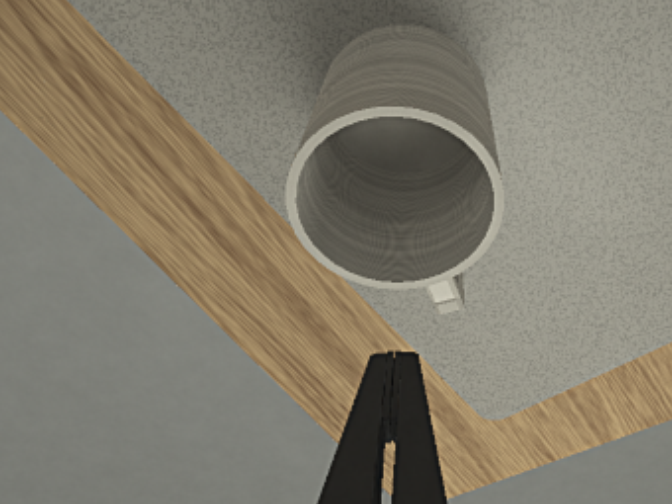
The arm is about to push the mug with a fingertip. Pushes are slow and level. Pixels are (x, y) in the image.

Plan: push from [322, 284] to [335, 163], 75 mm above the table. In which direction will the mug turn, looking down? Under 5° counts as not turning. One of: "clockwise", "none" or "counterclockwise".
clockwise

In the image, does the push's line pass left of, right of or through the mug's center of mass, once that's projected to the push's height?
Left of it

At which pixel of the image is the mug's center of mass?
[406, 153]
